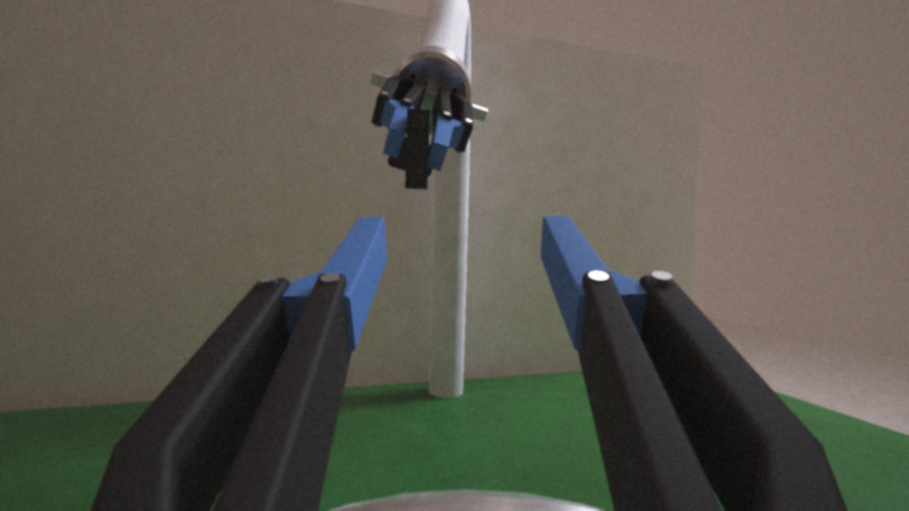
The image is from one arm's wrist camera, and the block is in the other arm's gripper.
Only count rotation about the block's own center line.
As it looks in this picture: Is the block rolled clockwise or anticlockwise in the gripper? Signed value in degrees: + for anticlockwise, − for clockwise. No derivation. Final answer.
14
